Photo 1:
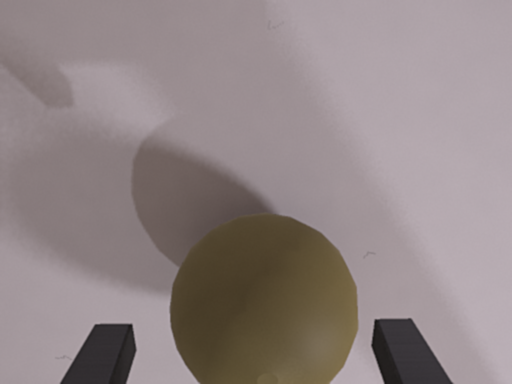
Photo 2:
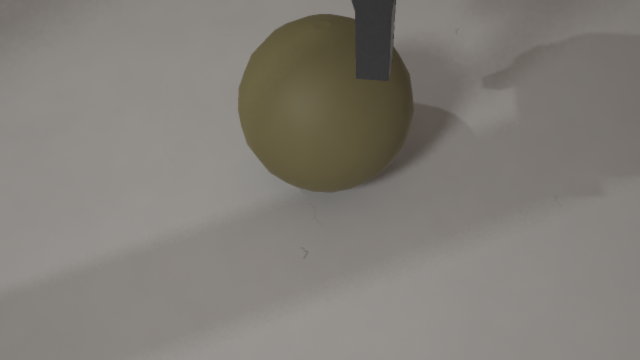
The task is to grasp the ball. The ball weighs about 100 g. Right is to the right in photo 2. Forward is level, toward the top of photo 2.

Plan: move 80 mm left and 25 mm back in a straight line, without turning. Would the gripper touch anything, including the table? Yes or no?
No
